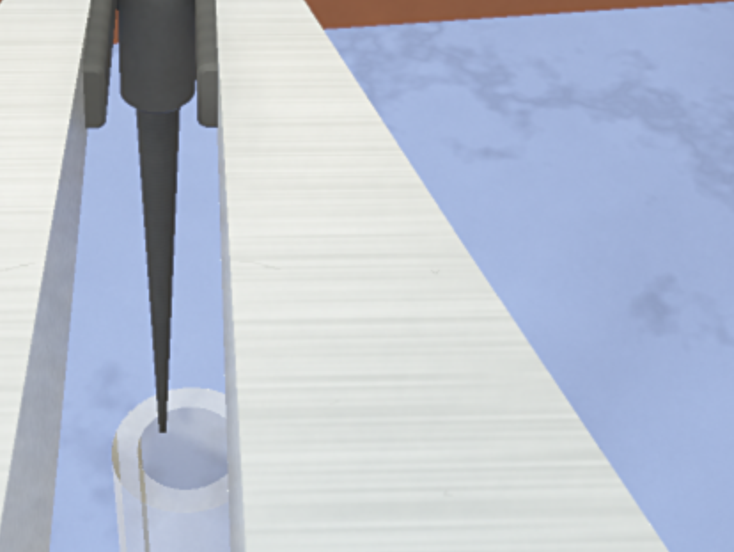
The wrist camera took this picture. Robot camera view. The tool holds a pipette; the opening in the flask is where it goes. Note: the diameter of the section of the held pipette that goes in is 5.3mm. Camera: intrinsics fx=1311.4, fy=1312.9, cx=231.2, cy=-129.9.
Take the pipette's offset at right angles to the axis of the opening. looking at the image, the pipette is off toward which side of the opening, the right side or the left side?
the left side
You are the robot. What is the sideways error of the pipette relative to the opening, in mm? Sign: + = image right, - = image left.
-3.2 mm
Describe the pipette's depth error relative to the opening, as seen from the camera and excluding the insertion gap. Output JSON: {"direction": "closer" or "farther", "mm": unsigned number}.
{"direction": "farther", "mm": 2.9}
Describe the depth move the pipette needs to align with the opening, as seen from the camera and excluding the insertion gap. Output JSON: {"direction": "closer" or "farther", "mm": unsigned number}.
{"direction": "closer", "mm": 2.9}
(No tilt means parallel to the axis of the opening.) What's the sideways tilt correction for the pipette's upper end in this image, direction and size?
Left, 2°
